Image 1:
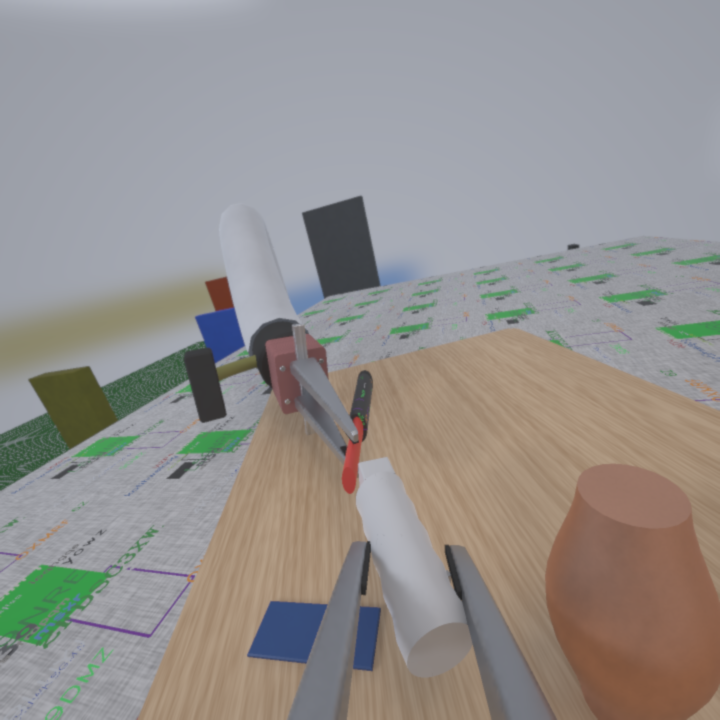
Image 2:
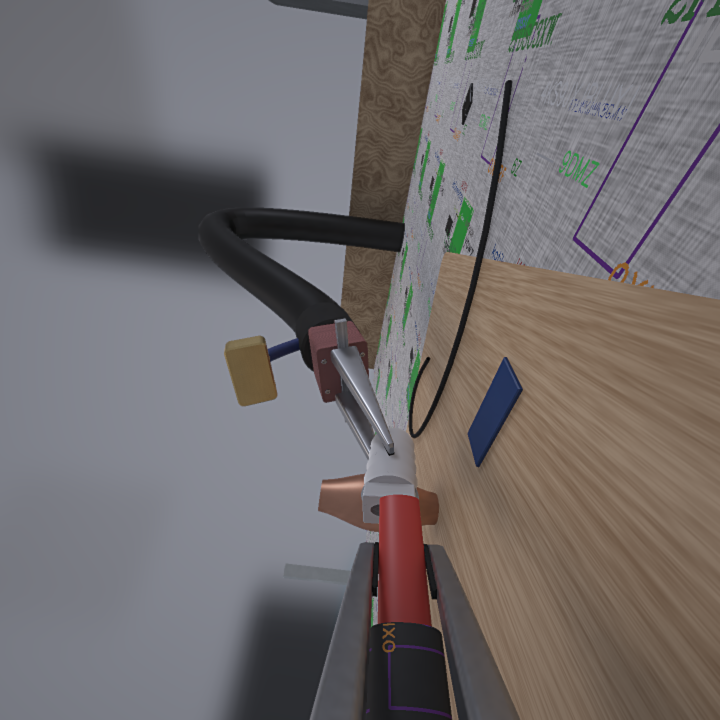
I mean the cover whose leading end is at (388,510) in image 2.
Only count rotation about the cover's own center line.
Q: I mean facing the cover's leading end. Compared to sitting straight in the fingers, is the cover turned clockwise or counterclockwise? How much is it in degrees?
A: counterclockwise, 0.4°

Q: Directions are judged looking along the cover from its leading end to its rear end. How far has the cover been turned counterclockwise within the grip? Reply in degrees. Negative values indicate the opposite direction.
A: 0.4
